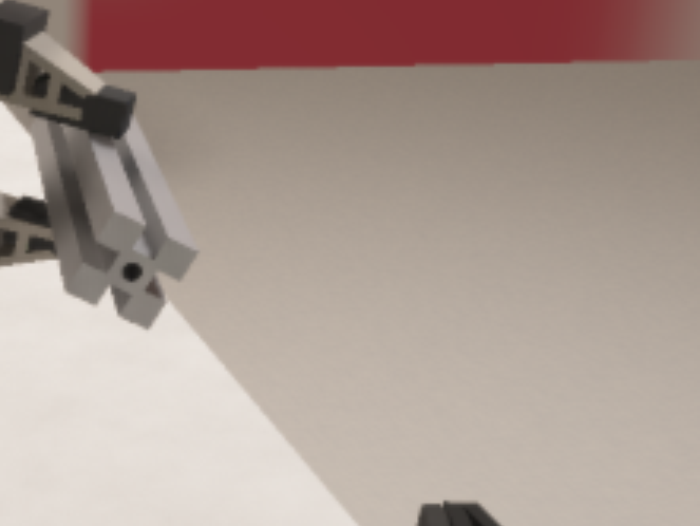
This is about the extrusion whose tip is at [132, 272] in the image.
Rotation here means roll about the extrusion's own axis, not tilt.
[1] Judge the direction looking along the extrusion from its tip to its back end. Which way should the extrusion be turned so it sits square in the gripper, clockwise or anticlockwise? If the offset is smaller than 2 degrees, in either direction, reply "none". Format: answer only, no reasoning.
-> anticlockwise

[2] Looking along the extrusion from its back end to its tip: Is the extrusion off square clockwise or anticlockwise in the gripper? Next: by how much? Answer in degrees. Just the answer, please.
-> anticlockwise, 17.9 degrees
